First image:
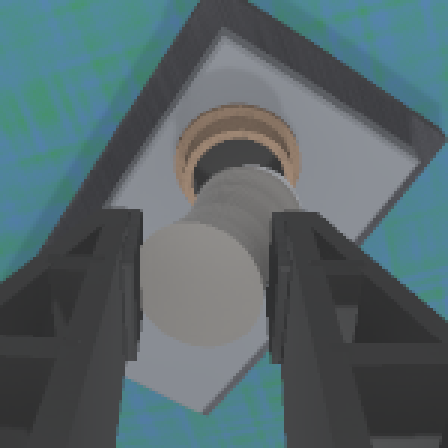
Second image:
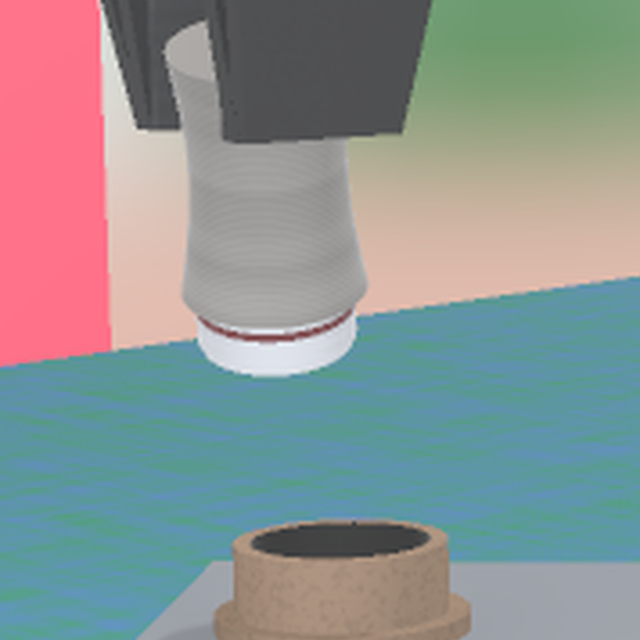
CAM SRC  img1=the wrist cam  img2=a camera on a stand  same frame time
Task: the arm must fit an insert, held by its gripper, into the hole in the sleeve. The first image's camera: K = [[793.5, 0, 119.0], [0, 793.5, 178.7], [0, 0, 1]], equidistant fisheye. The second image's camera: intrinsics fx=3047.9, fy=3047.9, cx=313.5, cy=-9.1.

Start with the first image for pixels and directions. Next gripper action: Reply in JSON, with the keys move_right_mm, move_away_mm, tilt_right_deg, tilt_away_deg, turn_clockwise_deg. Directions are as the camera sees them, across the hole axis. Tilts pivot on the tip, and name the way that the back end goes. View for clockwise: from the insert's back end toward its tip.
{"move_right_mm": -2.8, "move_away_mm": 4.6, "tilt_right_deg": 17, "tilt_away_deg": 11, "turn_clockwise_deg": 0}
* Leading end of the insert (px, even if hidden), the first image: (256, 209)
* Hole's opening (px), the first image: (238, 181)
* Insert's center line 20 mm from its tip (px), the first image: (220, 256)
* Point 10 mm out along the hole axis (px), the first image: (240, 207)
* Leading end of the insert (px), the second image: (277, 339)
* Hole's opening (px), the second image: (340, 540)
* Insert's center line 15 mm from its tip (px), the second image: (269, 198)
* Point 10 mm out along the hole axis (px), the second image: (336, 436)
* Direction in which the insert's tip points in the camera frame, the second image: [0.05, 0.93, 0.36]
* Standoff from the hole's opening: 19.5 mm
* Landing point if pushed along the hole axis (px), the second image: (284, 541)
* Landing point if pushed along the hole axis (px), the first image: (251, 157)
